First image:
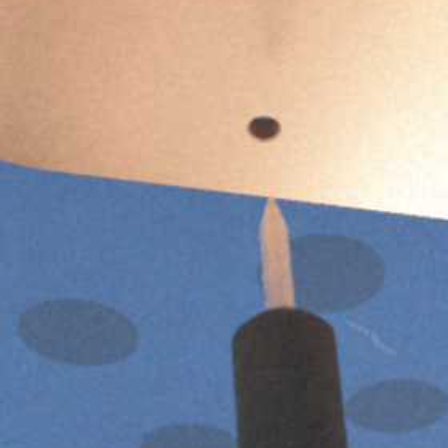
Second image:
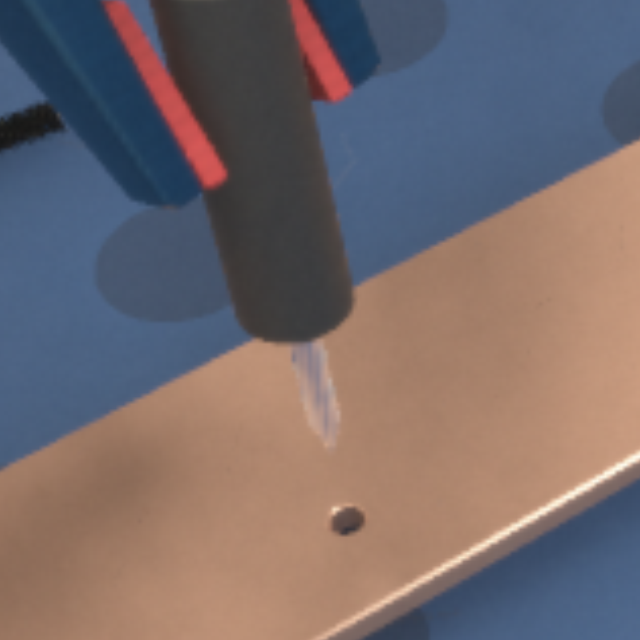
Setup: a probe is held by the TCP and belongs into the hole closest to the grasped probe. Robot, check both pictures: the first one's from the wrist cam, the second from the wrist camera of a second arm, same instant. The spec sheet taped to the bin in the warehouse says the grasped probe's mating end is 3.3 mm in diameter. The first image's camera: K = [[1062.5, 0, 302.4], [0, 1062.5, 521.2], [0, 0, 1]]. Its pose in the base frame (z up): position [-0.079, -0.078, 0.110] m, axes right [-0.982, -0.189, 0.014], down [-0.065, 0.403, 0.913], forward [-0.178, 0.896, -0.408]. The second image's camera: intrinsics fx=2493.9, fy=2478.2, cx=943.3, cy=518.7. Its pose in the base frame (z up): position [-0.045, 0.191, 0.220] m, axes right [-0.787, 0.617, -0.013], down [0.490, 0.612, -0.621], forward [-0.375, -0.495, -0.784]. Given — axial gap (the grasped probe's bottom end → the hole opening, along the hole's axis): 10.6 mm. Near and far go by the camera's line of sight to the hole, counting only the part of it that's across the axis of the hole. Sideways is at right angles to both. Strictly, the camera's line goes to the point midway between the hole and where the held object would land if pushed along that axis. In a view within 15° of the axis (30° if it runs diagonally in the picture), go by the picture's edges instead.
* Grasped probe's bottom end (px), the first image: [270, 197]
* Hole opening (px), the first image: [264, 129]
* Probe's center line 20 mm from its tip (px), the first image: [283, 335]
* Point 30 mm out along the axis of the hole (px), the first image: [263, 335]
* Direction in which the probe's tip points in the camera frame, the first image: [-0.08, -0.90, 0.43]
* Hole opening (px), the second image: [346, 519]
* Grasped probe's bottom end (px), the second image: [332, 451]
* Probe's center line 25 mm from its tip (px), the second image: [287, 271]
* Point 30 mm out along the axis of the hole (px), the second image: [284, 328]
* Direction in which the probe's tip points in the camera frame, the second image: [-0.01, 0.67, 0.74]
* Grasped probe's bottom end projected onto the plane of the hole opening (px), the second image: [352, 514]
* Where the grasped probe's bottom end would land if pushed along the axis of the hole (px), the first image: [270, 129]
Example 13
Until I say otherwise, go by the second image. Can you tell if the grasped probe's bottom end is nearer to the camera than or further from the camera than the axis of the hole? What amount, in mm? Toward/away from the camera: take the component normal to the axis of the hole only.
0.4 mm further
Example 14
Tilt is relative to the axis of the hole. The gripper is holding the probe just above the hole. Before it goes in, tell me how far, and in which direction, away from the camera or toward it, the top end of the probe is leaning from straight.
3 degrees, away from the camera
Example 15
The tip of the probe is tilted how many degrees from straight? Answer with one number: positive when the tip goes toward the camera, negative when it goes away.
+3°
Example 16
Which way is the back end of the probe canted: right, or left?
It's canted right.
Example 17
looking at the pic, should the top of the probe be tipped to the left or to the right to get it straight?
left
